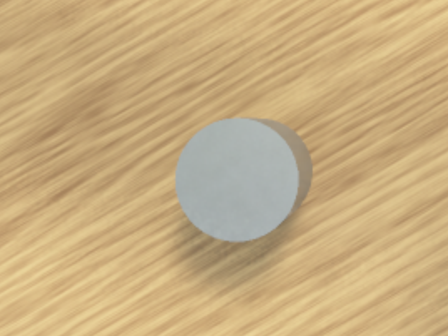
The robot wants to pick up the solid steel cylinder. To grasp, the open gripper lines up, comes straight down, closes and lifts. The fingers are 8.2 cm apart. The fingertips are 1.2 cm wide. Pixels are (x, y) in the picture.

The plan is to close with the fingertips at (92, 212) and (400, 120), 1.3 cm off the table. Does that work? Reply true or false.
true
